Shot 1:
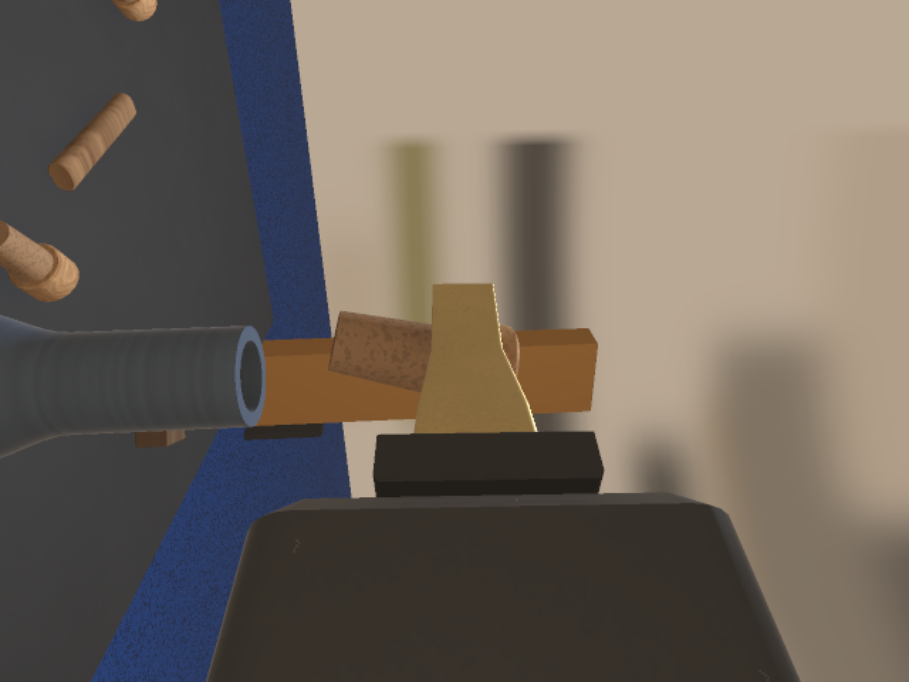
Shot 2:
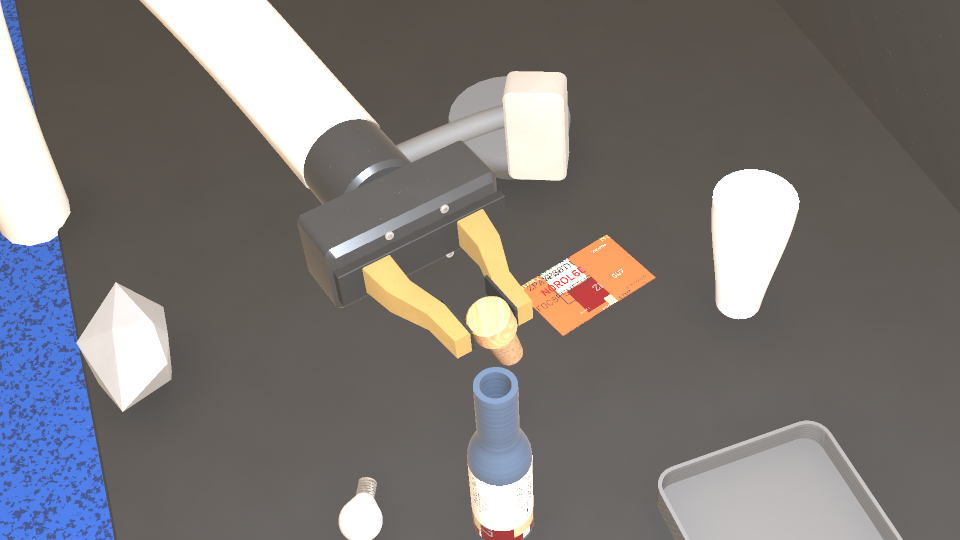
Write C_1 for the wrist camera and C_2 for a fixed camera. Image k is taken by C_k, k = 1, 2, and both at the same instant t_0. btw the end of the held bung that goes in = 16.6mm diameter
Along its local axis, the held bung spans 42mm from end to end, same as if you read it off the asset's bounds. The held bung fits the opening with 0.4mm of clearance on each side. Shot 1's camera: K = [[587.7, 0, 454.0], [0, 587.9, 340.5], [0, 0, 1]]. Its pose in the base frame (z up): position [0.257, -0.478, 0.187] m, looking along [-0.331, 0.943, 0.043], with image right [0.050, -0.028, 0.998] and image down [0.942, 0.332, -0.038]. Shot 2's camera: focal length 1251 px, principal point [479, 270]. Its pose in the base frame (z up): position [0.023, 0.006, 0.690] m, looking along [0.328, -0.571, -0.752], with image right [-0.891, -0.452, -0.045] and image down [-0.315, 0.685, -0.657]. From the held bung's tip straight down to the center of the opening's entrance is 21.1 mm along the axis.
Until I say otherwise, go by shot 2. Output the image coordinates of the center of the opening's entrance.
[495, 385]

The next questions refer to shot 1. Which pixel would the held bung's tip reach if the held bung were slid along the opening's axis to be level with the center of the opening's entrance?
[242, 344]

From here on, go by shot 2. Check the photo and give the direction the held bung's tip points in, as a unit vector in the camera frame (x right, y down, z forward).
[0.29, 0.50, 0.81]

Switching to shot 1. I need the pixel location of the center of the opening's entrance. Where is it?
[251, 376]

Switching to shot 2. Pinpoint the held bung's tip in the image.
[510, 353]

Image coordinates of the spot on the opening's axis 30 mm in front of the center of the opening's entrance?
[493, 351]

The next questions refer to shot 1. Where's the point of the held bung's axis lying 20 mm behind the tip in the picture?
[417, 356]

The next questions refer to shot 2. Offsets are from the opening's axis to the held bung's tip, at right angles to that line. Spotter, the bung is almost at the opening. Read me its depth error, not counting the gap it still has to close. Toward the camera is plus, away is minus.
-5 mm

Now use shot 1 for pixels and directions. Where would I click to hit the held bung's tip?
[334, 340]

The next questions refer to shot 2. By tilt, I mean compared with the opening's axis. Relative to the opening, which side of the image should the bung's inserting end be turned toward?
Left

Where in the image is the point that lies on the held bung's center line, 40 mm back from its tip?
[488, 317]

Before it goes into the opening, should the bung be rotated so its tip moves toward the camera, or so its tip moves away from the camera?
It should be rotated so its tip moves toward the camera.

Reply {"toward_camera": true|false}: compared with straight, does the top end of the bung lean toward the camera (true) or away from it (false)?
{"toward_camera": true}

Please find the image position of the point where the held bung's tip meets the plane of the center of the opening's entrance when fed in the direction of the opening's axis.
[511, 377]

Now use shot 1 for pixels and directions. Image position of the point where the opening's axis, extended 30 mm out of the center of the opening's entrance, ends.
[376, 371]
